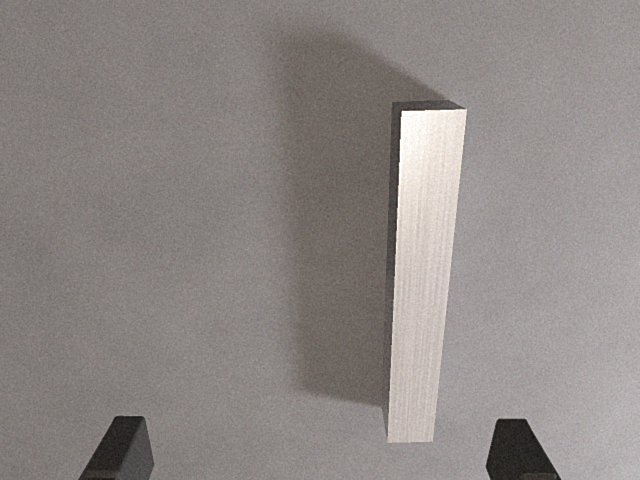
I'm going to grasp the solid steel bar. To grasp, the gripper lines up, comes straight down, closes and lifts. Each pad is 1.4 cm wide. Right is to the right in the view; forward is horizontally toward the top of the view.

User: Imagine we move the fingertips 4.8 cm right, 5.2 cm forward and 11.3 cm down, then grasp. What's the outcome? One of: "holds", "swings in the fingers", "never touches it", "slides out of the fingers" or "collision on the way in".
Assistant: swings in the fingers
